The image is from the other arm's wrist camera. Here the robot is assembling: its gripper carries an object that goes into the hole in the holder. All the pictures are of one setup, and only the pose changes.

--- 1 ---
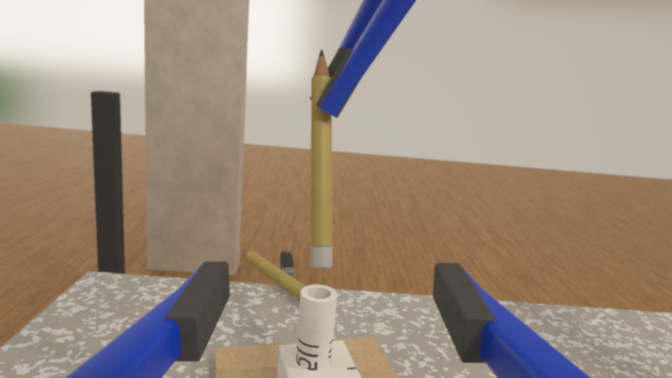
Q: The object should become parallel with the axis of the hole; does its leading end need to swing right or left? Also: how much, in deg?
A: left, 5 degrees
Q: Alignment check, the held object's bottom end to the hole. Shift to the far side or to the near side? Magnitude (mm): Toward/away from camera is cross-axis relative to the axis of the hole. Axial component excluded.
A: near side, 8.3 mm
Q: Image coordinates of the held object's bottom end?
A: (321, 267)
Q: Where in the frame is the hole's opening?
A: (319, 293)
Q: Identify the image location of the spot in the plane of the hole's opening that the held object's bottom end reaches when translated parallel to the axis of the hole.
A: (319, 286)
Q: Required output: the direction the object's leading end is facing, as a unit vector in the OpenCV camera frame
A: [0.00, 1.00, -0.08]

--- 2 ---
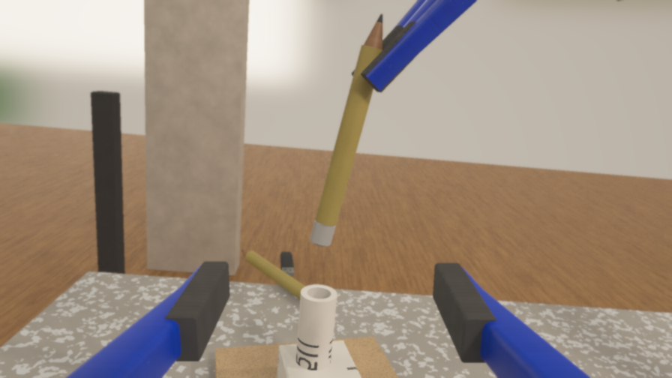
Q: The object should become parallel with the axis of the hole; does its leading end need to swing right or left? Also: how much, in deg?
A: right, 10 degrees
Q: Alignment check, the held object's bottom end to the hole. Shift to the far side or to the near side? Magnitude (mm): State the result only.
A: near side, 11.2 mm
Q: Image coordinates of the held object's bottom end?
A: (319, 243)
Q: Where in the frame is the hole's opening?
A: (319, 293)
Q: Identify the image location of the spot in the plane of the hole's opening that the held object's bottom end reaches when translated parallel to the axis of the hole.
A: (316, 284)
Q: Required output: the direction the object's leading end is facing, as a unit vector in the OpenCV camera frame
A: [-0.26, 0.95, 0.19]

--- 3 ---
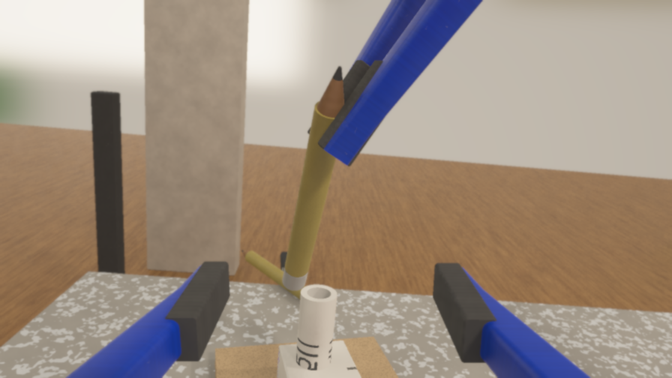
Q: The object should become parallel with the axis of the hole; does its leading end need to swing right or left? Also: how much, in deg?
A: right, 6 degrees
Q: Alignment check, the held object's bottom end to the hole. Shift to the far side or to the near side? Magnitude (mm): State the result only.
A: far side, 12.0 mm
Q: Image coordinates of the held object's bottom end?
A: (293, 281)
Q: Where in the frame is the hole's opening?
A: (319, 293)
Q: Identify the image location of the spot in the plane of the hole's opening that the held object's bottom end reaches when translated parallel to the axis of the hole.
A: (292, 301)
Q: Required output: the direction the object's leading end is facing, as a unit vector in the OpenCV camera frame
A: [-0.19, 0.71, 0.68]

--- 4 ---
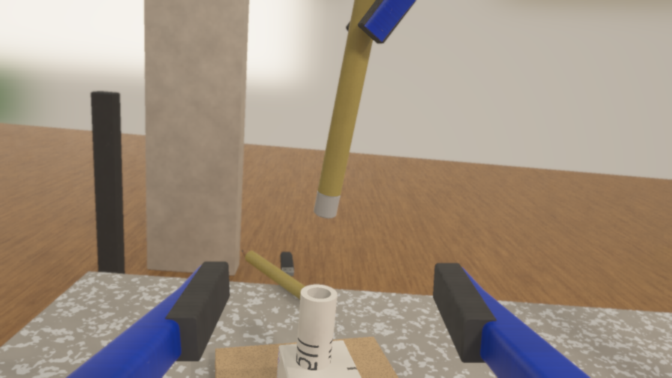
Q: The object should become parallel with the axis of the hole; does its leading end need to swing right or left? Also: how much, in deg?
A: right, 6 degrees
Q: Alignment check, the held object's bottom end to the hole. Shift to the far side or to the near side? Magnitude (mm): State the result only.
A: far side, 1.6 mm
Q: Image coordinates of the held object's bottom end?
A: (324, 214)
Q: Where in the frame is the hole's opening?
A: (319, 293)
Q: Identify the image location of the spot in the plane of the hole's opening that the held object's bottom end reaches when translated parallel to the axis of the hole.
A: (317, 294)
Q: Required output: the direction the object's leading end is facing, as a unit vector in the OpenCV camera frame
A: [-0.19, 0.93, 0.32]

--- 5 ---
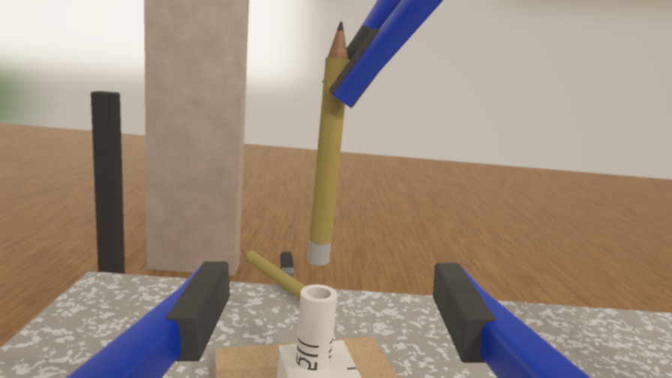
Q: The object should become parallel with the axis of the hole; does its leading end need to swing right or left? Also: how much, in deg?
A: right, 1 degree
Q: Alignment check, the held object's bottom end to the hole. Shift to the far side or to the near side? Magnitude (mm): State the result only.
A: near side, 4.5 mm
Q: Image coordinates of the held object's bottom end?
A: (318, 261)
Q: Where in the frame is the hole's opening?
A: (319, 293)
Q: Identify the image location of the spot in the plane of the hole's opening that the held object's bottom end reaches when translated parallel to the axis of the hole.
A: (315, 289)
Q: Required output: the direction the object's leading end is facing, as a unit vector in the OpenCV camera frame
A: [-0.10, 0.96, 0.25]

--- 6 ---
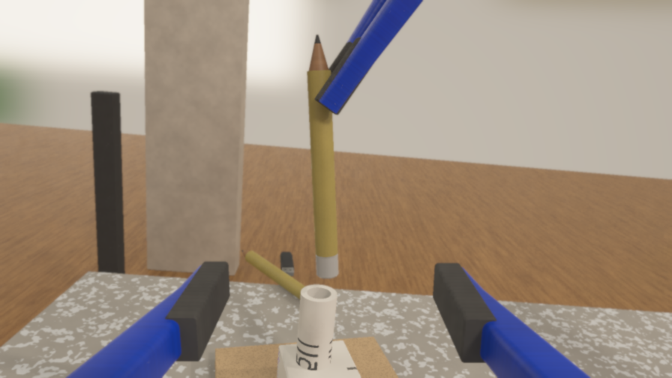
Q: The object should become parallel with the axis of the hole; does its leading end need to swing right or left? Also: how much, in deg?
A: left, 7 degrees
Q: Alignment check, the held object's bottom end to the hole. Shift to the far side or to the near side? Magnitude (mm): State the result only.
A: near side, 0.7 mm
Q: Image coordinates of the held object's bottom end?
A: (327, 275)
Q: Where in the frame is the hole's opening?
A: (319, 293)
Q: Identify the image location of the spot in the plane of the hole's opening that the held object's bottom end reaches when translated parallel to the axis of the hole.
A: (325, 293)
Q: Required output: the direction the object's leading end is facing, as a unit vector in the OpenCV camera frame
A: [0.04, 0.98, 0.21]

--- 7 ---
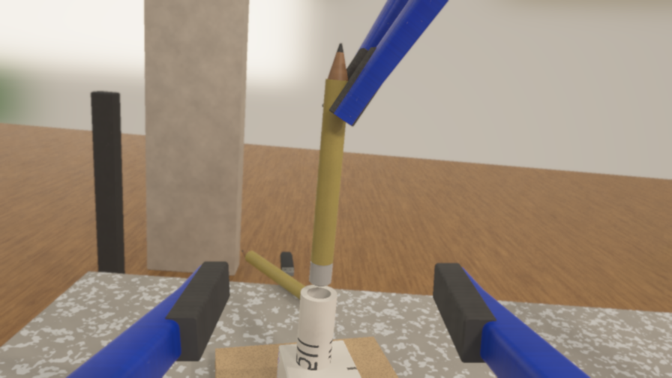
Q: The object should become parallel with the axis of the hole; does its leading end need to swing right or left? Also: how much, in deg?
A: 0 degrees
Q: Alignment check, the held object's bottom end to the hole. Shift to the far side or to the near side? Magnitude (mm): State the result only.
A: 0.0 mm
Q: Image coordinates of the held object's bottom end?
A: (320, 282)
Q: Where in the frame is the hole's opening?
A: (319, 293)
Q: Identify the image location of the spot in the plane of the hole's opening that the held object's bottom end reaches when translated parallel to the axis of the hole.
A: (319, 293)
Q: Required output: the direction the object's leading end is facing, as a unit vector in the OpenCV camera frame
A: [-0.09, 0.96, 0.25]

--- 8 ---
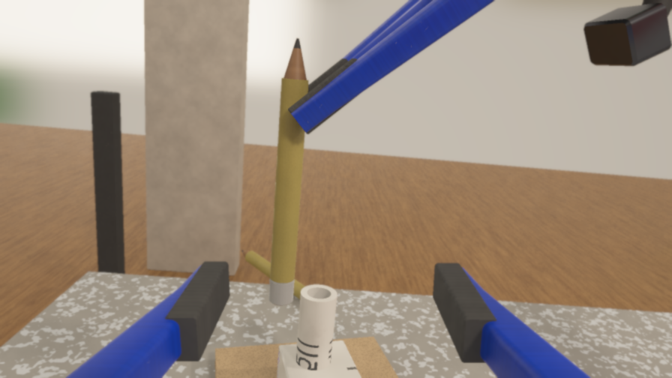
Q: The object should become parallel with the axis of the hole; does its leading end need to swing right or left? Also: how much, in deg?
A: 0 degrees
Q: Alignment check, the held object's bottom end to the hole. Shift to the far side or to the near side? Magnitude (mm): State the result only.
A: far side, 23.3 mm
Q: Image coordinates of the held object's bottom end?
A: (280, 300)
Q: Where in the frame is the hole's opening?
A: (319, 293)
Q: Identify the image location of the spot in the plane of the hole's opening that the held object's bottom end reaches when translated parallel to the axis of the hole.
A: (280, 311)
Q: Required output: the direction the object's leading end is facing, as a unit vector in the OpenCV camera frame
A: [-0.09, 0.96, 0.25]
